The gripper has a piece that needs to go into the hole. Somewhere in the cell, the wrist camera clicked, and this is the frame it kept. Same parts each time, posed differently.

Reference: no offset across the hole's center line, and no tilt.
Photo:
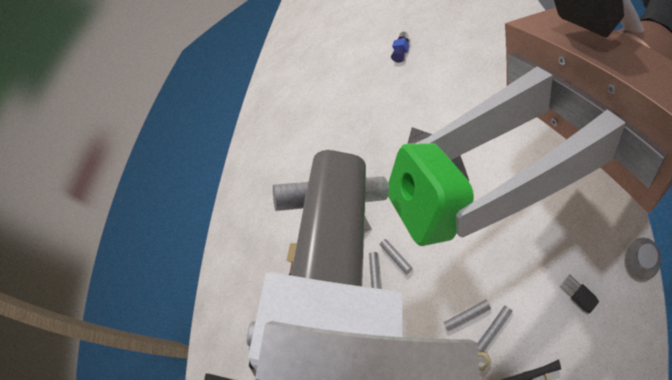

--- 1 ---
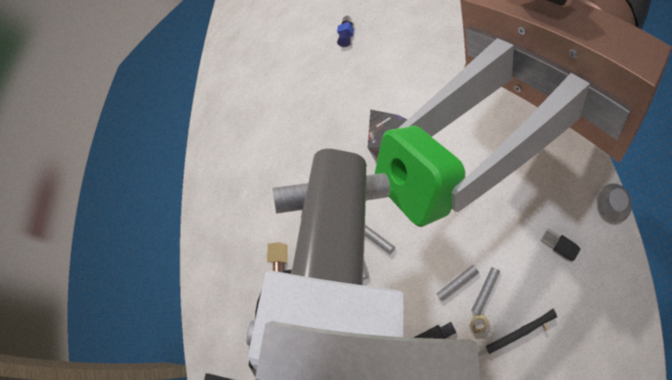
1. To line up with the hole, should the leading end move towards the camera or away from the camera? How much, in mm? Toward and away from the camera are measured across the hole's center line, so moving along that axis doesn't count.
away, 3.7 mm
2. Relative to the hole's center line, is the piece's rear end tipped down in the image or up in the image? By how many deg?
up, 8°
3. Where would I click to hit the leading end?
(385, 185)
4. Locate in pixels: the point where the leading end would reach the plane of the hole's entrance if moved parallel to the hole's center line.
(405, 179)

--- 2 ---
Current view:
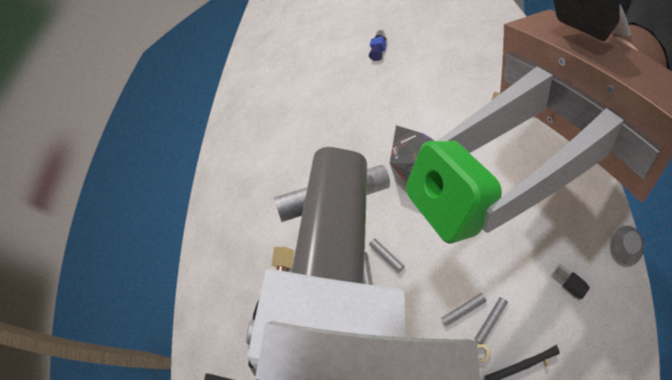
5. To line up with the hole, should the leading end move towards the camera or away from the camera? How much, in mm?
towards, 6.2 mm
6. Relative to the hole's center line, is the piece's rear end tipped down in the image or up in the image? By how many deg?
down, 10°
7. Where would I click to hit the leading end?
(384, 176)
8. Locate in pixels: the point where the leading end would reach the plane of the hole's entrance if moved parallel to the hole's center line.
(422, 172)

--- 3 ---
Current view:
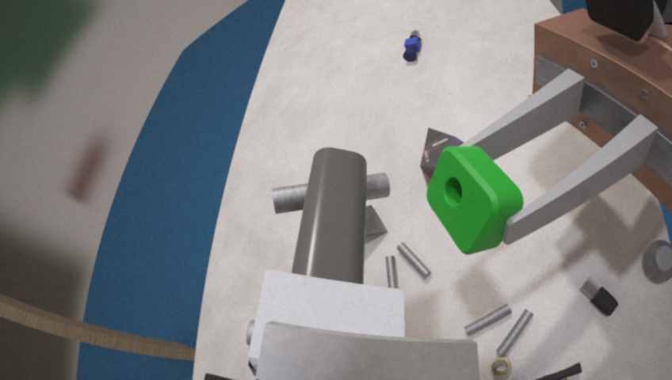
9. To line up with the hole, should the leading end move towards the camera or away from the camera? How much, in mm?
towards, 11.5 mm
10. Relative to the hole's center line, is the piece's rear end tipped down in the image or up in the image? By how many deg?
down, 3°
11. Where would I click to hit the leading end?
(385, 184)
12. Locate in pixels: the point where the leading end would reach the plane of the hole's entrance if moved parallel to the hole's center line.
(434, 180)

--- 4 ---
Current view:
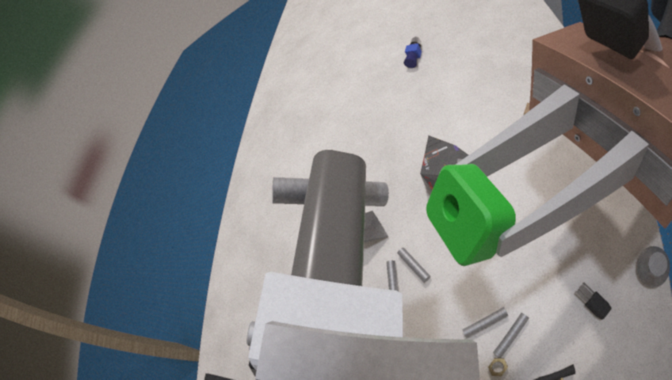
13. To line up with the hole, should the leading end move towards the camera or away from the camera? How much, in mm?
towards, 5.4 mm
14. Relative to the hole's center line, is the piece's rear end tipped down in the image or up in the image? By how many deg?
up, 7°
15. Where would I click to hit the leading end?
(383, 194)
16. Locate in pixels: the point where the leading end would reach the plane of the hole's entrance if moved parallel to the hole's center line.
(440, 188)

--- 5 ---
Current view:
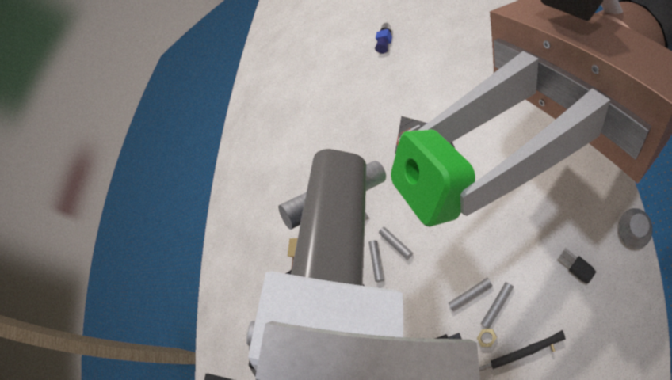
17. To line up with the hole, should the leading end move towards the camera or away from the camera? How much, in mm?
away, 1.4 mm
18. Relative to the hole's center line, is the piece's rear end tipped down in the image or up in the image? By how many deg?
down, 15°
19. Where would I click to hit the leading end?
(378, 171)
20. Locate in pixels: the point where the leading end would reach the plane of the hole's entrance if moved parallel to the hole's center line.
(412, 166)
